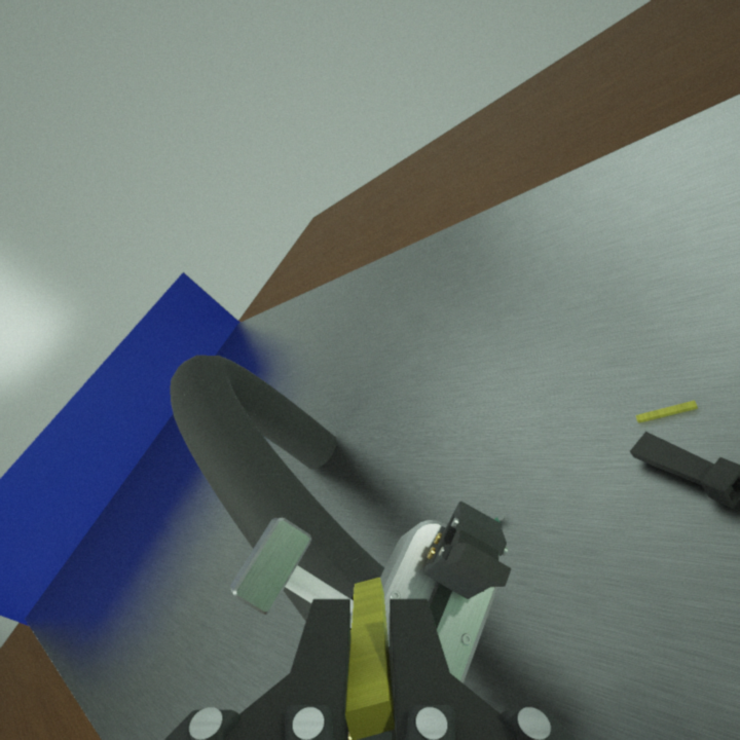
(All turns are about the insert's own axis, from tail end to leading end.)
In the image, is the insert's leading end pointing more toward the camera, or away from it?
Away
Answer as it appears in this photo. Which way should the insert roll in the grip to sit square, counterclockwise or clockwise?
Clockwise
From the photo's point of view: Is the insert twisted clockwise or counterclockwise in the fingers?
Counterclockwise
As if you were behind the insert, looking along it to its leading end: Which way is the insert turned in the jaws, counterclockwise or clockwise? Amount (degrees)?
14° counterclockwise
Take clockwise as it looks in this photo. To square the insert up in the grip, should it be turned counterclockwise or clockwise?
Clockwise
